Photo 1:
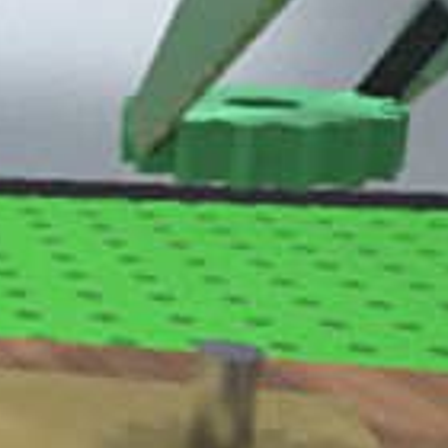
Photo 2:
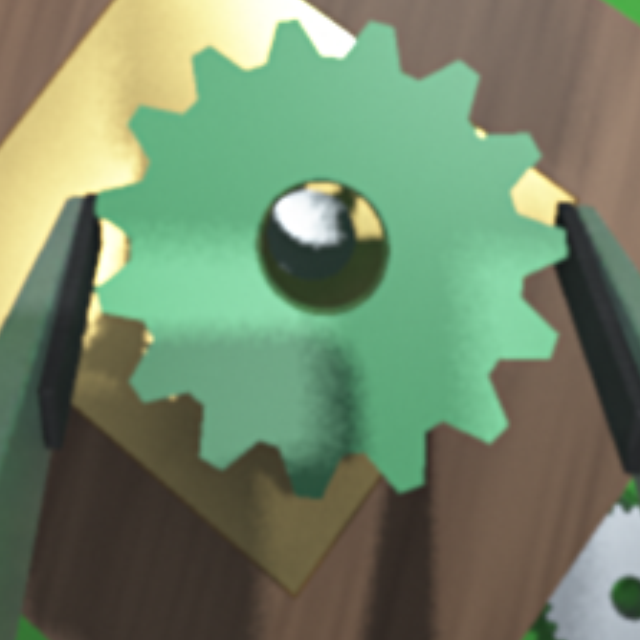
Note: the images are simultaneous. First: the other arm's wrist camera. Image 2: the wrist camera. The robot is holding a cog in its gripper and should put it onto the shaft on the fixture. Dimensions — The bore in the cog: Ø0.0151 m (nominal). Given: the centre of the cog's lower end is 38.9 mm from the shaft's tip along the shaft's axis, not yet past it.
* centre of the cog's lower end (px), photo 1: [257, 162]
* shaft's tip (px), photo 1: [231, 349]
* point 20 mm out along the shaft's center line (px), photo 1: [244, 255]
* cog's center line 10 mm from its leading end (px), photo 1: [262, 112]
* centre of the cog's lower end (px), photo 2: [321, 245]
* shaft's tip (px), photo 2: [311, 234]
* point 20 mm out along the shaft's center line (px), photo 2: [316, 239]
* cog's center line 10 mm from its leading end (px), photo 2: [322, 246]
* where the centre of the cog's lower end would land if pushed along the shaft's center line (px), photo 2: [311, 234]
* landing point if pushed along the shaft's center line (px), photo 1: [231, 349]
